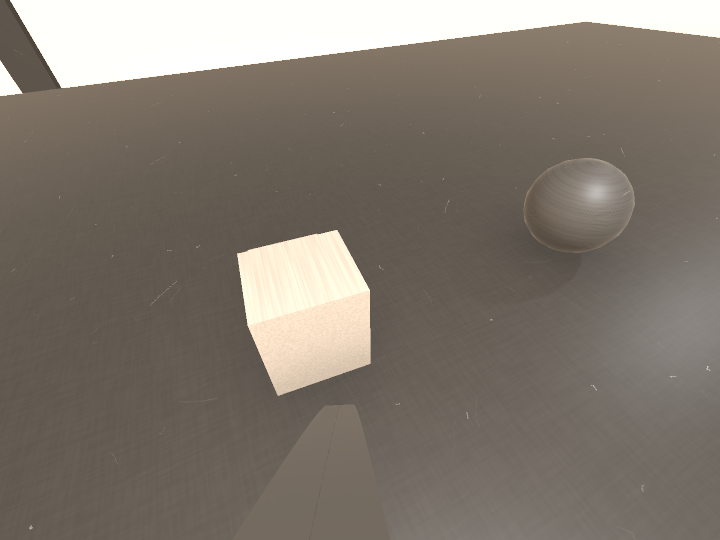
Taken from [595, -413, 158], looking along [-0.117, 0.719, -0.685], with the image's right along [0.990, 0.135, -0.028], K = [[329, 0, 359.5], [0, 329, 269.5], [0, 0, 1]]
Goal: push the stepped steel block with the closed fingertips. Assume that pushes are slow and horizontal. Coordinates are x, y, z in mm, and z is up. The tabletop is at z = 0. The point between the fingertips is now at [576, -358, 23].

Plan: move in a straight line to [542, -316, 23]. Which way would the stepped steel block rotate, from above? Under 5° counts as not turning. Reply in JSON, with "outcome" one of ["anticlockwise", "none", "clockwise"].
{"outcome": "clockwise"}

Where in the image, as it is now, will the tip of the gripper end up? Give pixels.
[290, 325]

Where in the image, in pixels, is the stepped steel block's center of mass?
[303, 301]

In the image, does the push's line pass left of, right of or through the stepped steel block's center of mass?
Left of it

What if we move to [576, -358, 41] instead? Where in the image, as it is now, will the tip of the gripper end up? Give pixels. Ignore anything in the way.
[337, 395]

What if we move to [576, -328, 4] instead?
[353, 371]

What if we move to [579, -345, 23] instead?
[352, 385]

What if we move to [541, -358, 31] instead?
[255, 396]
